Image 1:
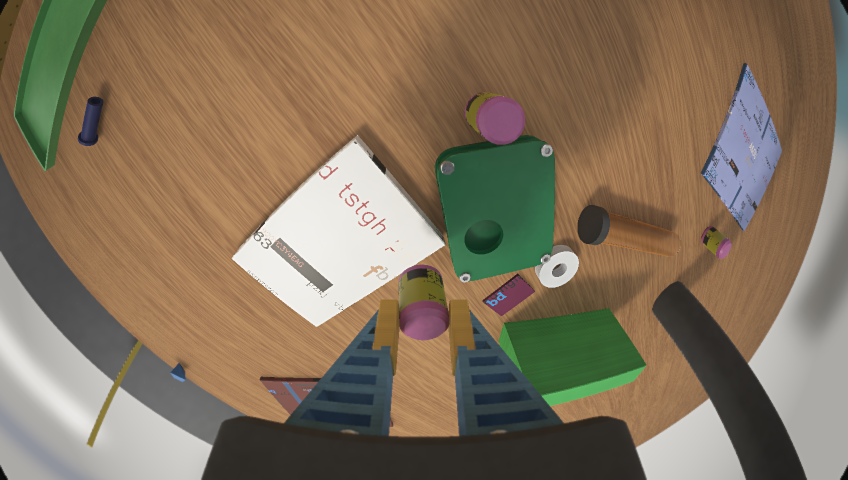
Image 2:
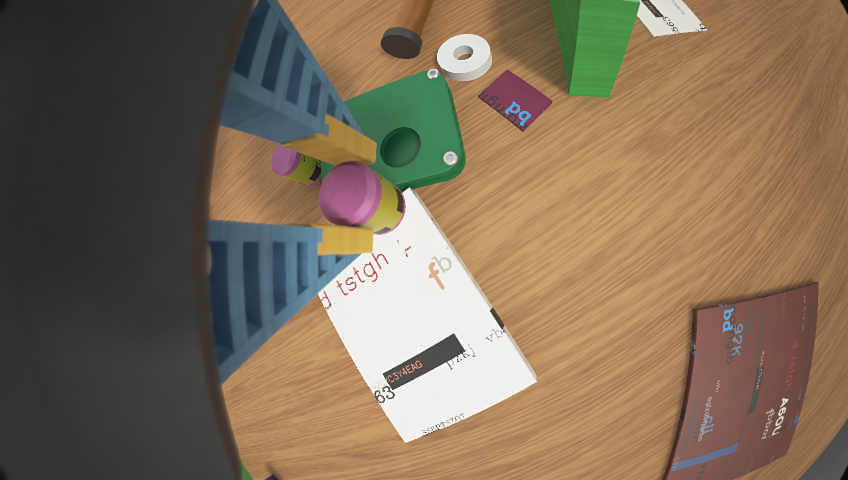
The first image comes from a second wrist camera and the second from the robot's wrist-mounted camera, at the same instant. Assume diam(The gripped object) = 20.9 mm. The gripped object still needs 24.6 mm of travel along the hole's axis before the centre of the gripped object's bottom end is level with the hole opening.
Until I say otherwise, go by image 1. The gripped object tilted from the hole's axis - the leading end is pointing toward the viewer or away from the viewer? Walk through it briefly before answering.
If it were straight, the gripped object would be seen about 40° from end-on
It's seen about 43° from end-on
Its tail end leans 43 - 40 = 3° away from the viewer, so its leading end points toward the viewer
Answer: Toward

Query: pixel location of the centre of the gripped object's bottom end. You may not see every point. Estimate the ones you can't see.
[420, 278]

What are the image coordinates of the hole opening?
[484, 237]

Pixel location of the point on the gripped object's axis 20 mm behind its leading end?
[423, 309]

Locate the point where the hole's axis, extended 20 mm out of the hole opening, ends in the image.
[494, 258]

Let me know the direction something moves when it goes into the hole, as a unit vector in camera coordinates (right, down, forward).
[-0.09, -0.53, 0.85]

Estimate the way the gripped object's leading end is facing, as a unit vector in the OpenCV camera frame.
[-0.07, -0.58, 0.81]

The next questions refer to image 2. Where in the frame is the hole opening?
[399, 146]

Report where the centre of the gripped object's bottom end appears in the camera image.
[382, 209]

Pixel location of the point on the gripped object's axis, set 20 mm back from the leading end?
[358, 198]

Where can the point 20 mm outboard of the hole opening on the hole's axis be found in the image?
[381, 130]

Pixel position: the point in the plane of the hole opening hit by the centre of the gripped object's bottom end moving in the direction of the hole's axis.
[406, 219]

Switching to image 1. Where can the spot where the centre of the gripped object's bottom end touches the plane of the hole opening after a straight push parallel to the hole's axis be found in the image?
[416, 250]
